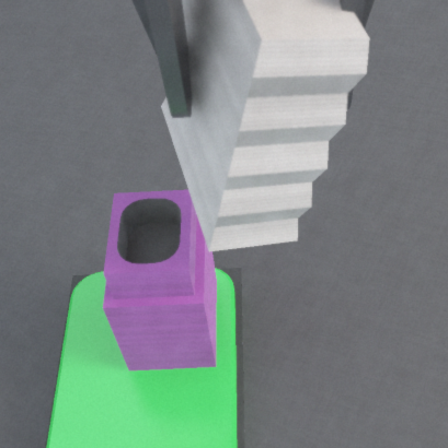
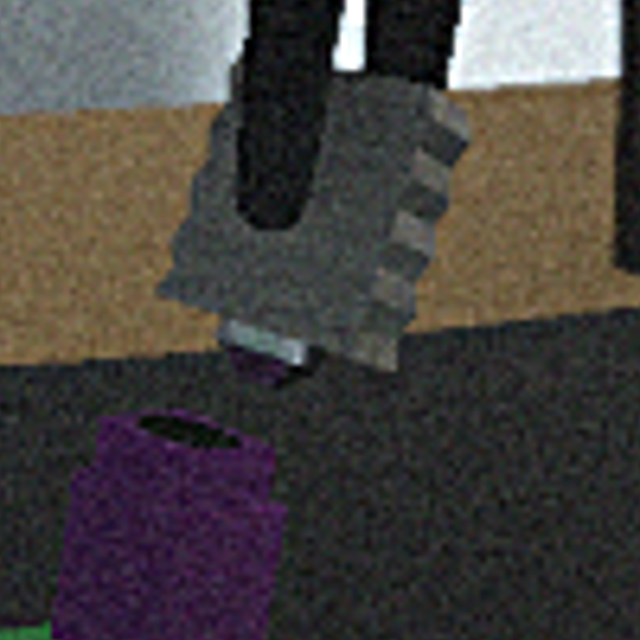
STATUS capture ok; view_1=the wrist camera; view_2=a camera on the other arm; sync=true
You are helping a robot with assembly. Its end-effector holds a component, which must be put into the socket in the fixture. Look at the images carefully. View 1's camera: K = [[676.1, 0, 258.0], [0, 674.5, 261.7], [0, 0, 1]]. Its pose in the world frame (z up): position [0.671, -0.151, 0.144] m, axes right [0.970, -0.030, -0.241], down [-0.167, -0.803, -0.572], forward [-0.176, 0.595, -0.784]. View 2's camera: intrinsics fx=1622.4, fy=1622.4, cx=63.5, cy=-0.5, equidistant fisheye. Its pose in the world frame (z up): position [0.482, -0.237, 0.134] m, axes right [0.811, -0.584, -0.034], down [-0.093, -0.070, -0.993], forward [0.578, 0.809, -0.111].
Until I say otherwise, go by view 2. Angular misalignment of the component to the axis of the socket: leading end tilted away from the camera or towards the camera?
towards
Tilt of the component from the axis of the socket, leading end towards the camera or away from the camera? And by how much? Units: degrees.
towards, 10 deg
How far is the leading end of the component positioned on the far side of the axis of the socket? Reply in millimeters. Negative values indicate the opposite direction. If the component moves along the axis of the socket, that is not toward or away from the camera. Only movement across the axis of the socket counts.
11.6
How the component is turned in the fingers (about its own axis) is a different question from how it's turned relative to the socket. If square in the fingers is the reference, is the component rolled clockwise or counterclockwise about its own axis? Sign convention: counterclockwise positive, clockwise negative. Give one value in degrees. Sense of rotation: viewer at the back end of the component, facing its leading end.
16
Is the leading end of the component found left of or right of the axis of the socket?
right
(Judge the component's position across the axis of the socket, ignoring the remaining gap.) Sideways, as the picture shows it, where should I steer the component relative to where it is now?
Further left
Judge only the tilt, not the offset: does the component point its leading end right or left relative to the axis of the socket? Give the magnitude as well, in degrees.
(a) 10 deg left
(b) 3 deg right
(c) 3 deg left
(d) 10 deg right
a
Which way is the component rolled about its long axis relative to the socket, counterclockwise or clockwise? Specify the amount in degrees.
counterclockwise, 16 deg
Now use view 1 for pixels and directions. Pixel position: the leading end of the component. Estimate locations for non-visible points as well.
(218, 198)
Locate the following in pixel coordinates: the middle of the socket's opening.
(149, 229)
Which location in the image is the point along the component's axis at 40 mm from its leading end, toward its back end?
(261, 24)
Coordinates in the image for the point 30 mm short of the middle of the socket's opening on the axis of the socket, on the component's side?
(119, 117)
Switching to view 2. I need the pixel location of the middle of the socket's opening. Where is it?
(188, 431)
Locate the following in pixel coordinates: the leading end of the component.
(257, 383)
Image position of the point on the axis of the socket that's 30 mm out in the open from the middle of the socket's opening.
(216, 234)
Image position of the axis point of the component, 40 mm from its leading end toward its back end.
(337, 139)
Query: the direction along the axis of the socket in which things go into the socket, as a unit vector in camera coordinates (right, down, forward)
[-0.13, 0.99, -0.01]
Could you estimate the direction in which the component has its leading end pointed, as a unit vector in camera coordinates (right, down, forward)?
[-0.32, 0.93, -0.15]
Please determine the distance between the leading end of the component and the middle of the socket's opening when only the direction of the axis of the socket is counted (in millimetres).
6.4 mm
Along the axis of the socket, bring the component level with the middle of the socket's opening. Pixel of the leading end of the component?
(251, 422)
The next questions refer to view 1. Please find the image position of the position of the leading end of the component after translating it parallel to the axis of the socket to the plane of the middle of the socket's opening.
(221, 218)
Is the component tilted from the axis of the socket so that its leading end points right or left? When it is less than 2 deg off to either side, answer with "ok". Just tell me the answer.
left
